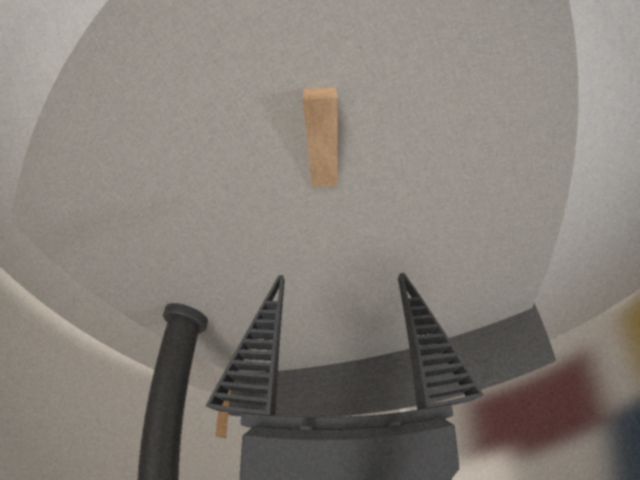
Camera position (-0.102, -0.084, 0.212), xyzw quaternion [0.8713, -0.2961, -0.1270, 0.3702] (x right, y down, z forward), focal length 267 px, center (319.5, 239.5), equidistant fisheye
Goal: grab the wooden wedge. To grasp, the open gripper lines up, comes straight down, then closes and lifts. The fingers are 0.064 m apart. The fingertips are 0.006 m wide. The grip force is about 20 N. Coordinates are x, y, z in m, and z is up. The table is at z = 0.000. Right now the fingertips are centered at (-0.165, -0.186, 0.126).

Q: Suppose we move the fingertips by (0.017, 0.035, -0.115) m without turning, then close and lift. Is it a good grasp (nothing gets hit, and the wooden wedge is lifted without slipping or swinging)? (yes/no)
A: yes
